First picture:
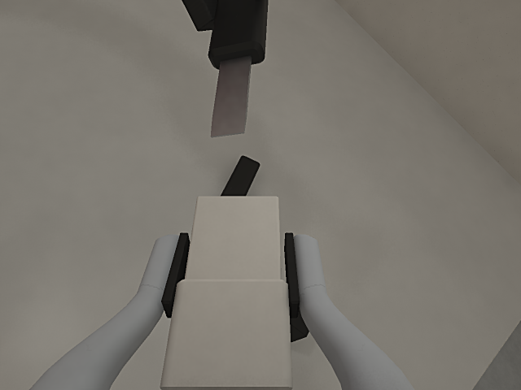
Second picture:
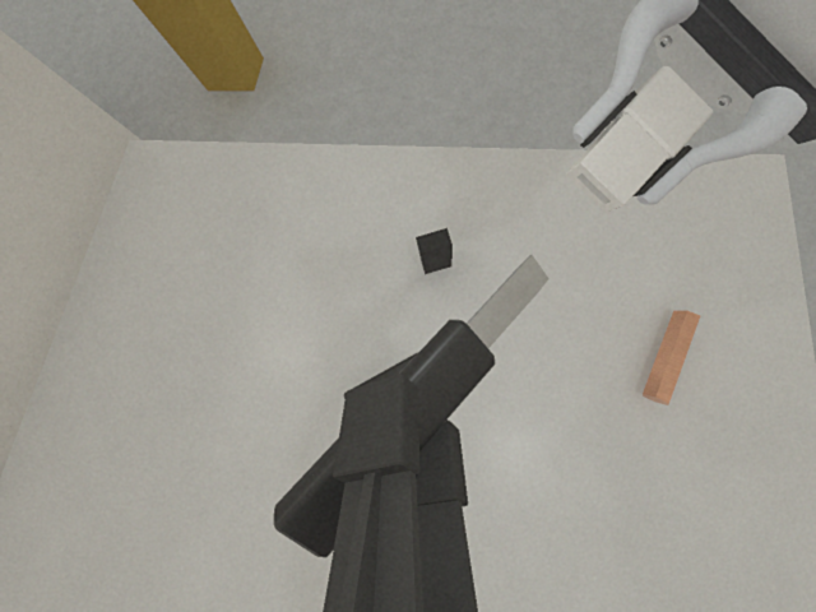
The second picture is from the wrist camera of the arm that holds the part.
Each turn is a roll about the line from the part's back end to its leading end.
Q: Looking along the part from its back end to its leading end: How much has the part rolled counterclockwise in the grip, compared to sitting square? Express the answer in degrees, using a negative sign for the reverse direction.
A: +22
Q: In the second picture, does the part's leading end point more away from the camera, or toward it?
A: away
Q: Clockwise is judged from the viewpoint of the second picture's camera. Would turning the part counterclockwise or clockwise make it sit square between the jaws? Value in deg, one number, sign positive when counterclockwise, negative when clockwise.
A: -22
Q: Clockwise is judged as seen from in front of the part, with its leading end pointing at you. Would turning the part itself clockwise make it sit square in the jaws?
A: no
